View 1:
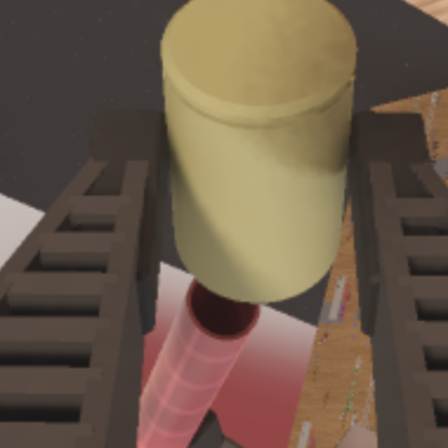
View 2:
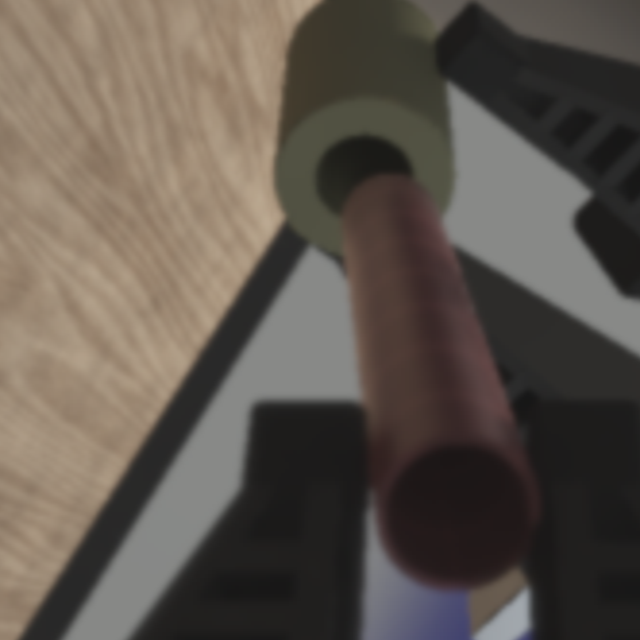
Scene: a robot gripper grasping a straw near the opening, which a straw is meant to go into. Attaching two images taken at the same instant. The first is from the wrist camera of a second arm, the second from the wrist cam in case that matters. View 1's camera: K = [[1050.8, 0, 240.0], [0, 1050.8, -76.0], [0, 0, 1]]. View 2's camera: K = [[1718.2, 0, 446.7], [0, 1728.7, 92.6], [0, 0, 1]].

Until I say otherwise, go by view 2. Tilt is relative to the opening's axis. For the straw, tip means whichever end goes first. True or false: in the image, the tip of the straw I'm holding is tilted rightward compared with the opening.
False
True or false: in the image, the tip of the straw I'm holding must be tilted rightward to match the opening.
True
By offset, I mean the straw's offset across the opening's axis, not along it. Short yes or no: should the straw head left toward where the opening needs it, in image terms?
Yes
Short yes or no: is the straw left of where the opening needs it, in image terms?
No
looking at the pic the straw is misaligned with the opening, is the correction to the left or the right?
to the left
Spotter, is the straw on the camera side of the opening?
Yes
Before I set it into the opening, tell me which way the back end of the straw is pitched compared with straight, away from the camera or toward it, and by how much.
Toward the camera by 15°
